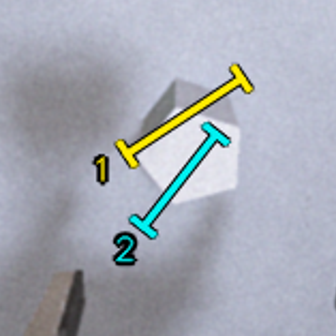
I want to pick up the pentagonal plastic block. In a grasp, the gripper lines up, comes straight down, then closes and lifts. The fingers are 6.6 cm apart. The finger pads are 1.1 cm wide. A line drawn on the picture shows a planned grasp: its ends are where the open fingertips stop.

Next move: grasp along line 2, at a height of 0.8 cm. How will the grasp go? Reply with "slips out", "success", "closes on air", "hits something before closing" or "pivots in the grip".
hits something before closing
